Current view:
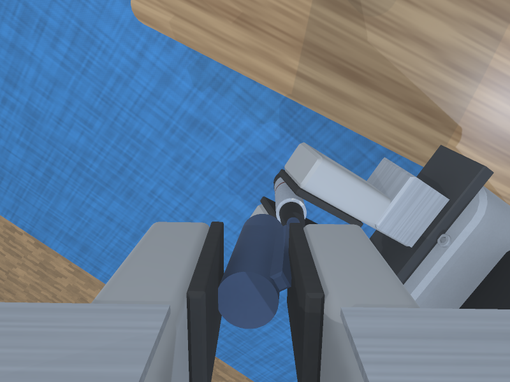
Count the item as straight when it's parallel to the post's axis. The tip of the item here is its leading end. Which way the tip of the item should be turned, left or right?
It should be turned to the left.
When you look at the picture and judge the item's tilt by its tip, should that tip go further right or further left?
The tip should go further left.
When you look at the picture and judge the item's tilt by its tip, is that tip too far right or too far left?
The tip is too far right.
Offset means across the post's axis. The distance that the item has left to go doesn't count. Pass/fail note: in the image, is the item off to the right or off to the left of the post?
Off to the left
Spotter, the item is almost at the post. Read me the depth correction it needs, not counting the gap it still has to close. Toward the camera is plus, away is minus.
-2.4 mm
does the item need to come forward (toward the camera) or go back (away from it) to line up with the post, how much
back, 2.4 mm
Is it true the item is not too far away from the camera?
Yes
